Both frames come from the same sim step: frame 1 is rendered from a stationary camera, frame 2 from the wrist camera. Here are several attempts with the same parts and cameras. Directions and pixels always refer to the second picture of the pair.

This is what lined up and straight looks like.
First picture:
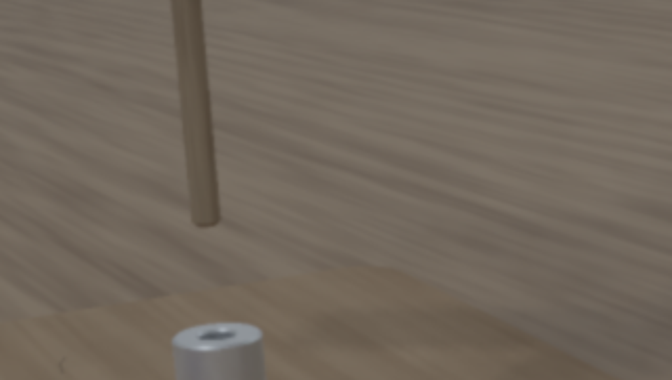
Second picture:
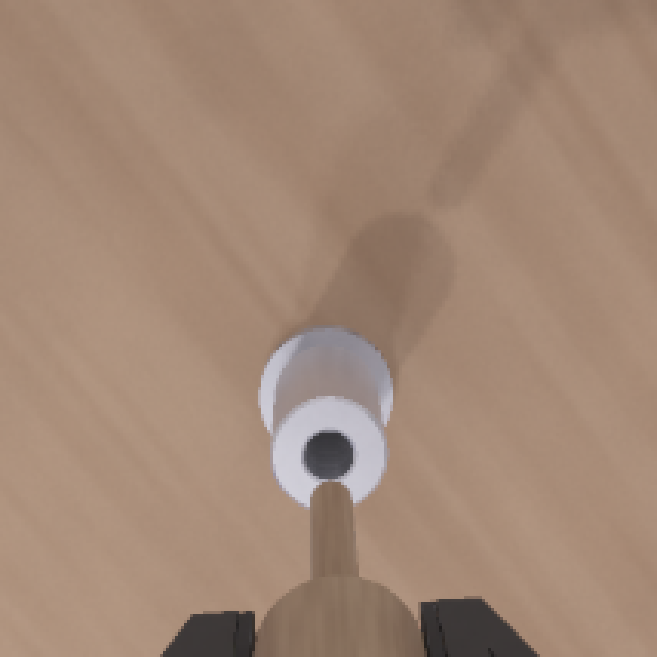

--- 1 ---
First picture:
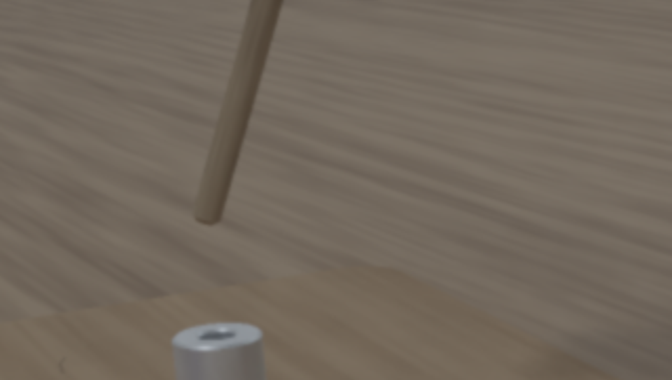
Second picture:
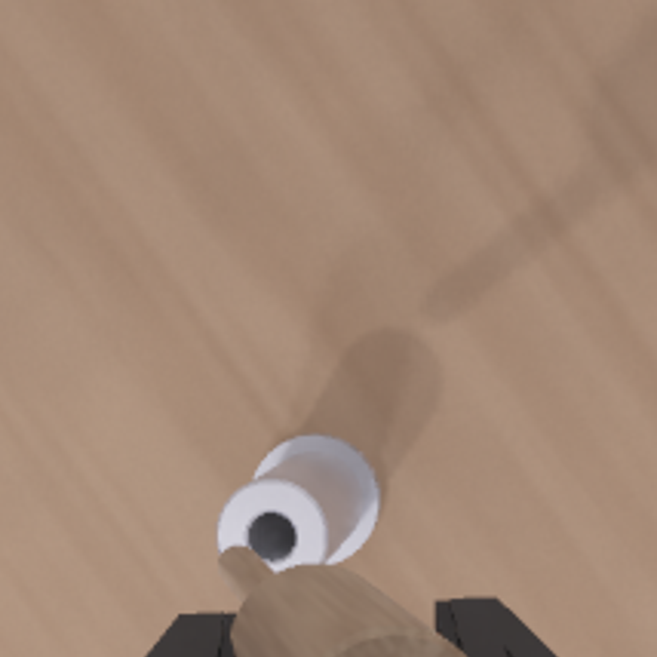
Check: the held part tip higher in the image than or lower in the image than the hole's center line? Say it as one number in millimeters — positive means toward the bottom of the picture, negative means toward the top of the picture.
0.0

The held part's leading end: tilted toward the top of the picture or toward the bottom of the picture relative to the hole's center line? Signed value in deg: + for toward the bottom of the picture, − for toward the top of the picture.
+2
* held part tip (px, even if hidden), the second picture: (236, 564)
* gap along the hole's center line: 17.3 mm

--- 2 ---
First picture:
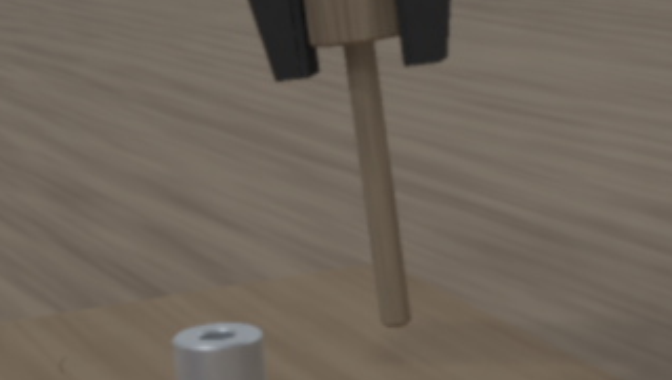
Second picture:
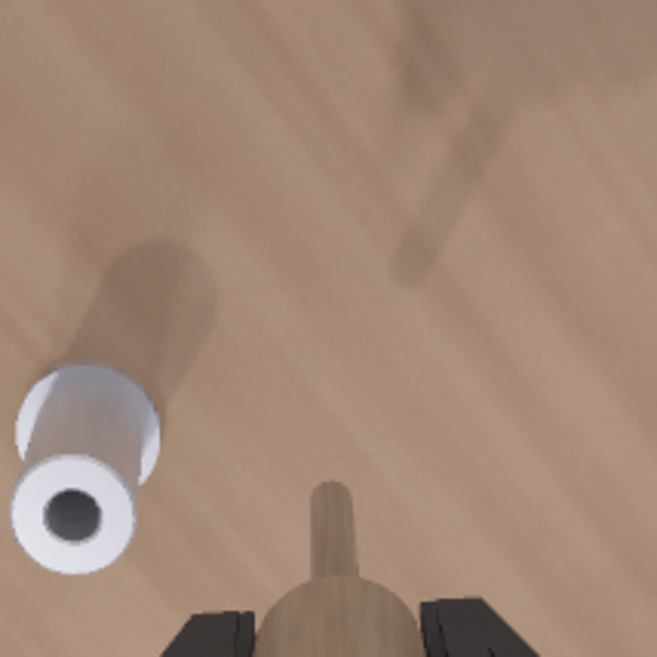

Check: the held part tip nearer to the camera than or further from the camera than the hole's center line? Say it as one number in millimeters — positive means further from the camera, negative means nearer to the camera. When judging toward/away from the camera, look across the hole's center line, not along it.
-1.7

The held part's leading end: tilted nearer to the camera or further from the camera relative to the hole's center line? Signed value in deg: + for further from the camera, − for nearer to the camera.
+2
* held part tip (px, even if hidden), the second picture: (331, 499)
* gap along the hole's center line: 1.2 mm

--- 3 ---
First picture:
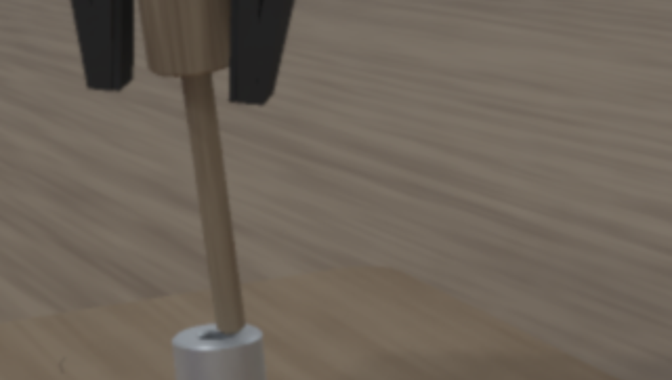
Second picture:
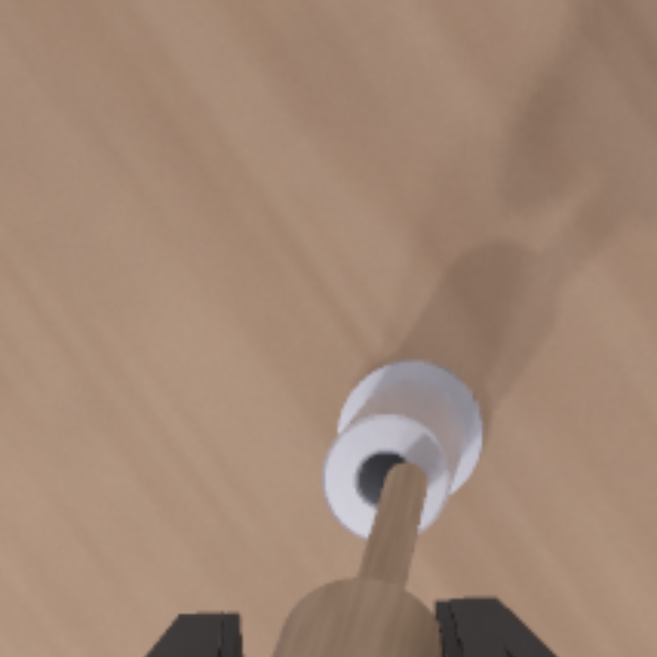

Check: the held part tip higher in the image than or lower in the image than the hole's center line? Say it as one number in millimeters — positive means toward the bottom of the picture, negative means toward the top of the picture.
-0.1

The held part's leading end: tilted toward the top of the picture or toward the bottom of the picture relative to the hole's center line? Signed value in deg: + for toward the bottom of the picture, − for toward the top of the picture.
-8
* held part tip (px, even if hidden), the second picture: (407, 481)
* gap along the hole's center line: 0.6 mm

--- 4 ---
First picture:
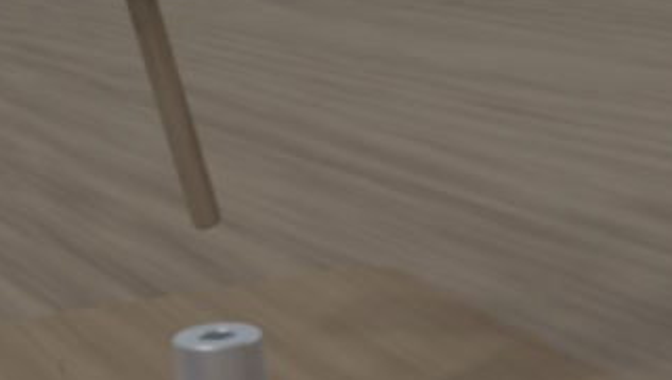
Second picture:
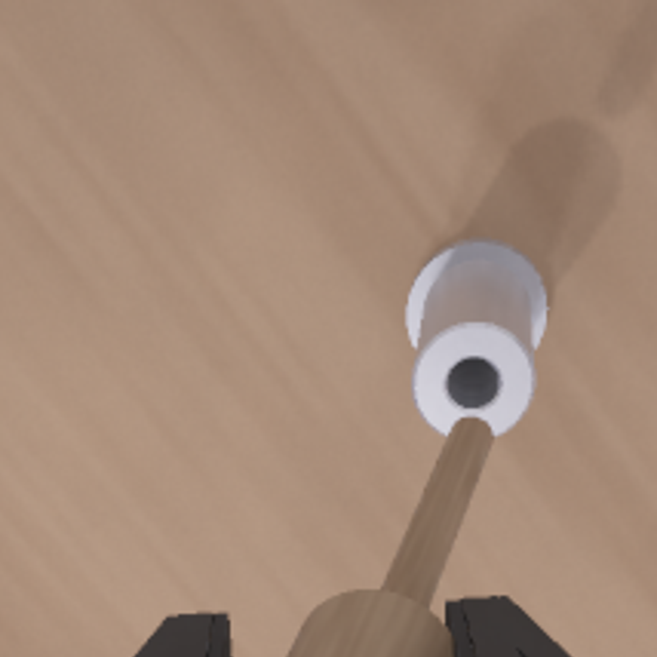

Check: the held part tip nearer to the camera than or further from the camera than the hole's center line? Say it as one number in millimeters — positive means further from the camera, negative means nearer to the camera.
-0.2

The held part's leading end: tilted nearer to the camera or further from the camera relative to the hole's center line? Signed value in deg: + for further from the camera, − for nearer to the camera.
-7
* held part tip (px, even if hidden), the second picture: (472, 433)
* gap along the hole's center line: 16.6 mm
